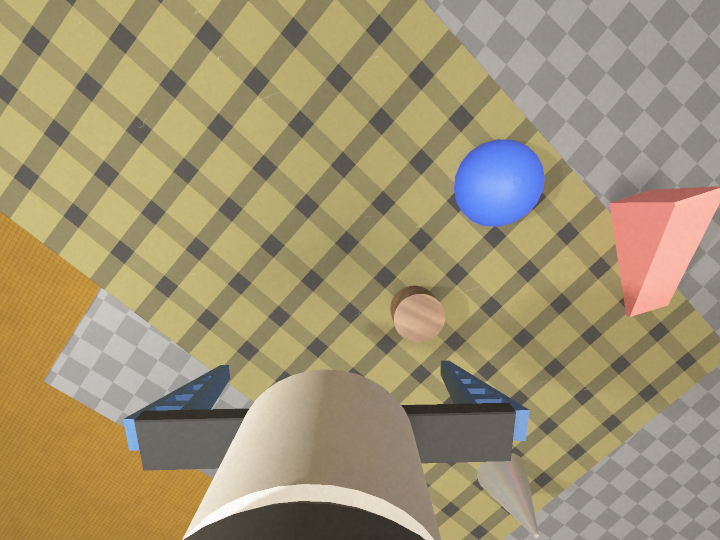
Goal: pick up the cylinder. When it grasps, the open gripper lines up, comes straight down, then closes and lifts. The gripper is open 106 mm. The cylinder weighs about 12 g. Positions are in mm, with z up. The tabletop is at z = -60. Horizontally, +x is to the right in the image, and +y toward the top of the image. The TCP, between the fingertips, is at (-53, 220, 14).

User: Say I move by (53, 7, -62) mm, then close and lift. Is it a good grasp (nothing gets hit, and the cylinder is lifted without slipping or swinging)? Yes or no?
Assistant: Yes
